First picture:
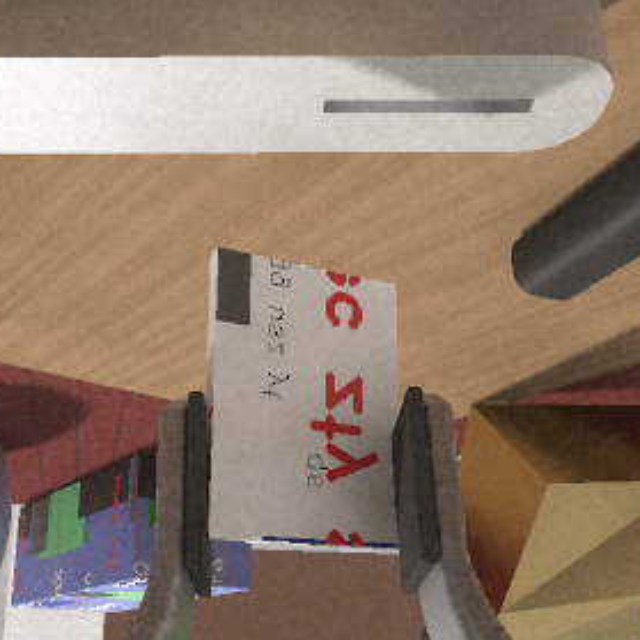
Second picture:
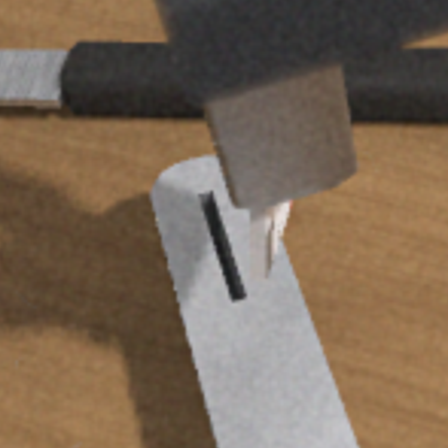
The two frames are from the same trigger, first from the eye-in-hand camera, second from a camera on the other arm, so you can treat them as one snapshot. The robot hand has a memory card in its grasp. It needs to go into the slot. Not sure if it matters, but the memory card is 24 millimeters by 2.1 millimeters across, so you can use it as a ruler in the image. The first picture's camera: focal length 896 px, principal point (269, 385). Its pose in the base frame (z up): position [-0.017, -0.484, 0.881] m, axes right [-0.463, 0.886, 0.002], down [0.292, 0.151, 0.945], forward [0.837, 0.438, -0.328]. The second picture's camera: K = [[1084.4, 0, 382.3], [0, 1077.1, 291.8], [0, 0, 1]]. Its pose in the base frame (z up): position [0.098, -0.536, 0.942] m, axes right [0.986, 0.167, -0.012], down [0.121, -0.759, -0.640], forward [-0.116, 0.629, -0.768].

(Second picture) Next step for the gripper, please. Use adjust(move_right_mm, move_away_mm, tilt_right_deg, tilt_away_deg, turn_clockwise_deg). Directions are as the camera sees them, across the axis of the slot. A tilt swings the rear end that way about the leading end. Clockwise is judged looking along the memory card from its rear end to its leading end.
adjust(-8.9, 13.1, -5, 0, -28)

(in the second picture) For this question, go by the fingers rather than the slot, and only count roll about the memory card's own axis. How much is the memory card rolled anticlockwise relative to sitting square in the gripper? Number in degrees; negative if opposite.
-27.7
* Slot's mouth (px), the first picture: (427, 106)
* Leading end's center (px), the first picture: (307, 268)
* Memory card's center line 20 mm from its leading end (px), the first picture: (305, 436)
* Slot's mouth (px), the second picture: (221, 244)
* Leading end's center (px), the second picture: (279, 218)
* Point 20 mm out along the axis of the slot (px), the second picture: (204, 150)
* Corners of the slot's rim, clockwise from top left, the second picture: (198, 194), (212, 190), (247, 298), (231, 302)
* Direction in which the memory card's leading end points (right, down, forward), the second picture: [-0.08, 0.65, 0.76]
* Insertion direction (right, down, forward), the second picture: [0.01, 0.64, 0.77]
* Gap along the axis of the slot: 17.3 mm
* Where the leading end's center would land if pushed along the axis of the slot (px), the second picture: (289, 297)
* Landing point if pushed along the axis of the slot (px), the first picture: (305, 142)

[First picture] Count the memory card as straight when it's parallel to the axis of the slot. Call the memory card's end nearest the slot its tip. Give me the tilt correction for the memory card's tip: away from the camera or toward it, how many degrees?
Away from the camera, 5.1°
